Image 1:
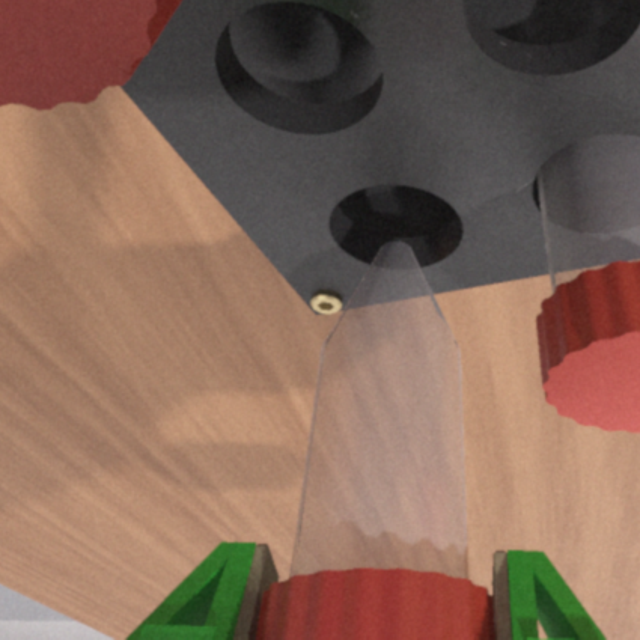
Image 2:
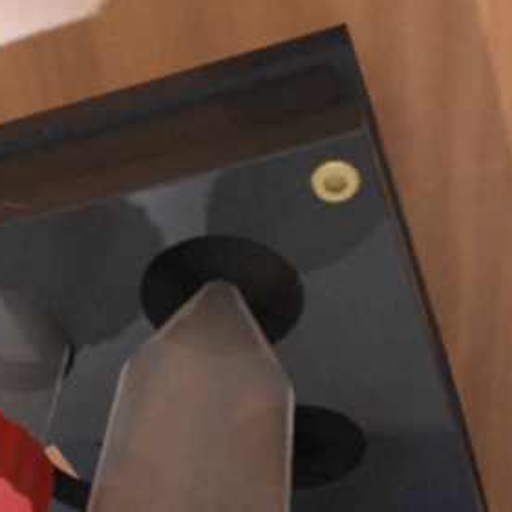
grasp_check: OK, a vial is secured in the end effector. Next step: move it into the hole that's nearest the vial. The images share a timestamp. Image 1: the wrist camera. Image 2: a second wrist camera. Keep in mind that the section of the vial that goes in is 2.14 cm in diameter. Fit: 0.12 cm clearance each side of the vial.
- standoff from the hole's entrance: 2 mm

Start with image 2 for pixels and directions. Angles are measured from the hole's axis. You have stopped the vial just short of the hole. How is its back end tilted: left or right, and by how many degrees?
Left, 2°

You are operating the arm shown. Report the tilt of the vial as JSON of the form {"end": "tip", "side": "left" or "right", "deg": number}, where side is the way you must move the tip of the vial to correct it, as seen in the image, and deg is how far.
{"end": "tip", "side": "left", "deg": 2}
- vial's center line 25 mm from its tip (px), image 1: (389, 393)

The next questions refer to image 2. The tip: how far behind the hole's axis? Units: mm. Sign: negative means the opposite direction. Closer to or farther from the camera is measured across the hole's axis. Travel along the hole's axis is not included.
-3

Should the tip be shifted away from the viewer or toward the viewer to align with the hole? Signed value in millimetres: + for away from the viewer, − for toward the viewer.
3
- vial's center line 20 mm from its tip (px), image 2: (205, 400)
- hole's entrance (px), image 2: (221, 299)
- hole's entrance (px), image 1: (396, 230)
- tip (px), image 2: (220, 295)
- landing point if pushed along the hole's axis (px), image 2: (221, 284)

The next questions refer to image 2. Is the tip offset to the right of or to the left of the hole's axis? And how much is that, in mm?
0 mm
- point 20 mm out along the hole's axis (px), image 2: (213, 402)
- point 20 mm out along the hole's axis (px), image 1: (385, 335)
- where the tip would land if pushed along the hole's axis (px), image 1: (397, 240)
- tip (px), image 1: (396, 250)
